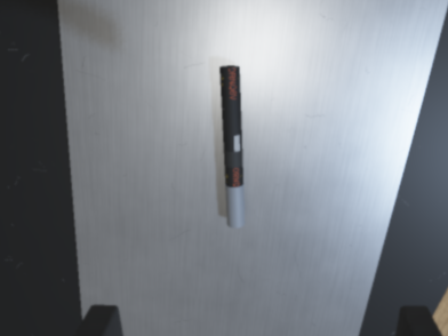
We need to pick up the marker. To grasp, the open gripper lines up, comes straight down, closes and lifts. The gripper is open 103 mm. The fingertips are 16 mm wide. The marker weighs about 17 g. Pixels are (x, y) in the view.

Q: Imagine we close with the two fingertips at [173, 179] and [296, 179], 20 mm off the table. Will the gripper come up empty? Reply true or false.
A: true
